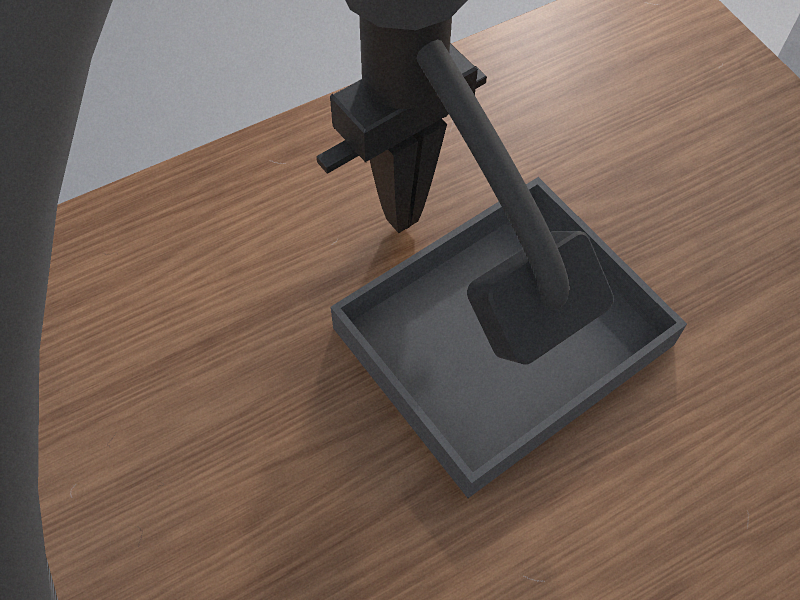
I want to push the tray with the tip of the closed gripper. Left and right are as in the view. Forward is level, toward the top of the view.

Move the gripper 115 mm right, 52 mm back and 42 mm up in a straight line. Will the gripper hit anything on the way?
Yes
